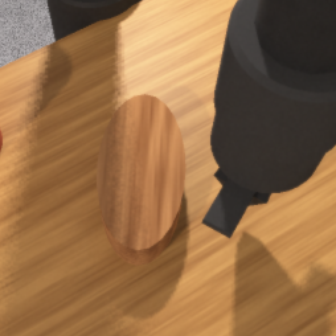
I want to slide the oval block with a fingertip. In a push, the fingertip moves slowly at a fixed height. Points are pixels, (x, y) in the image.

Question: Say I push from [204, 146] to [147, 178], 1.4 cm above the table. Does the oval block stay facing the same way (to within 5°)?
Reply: Yes.
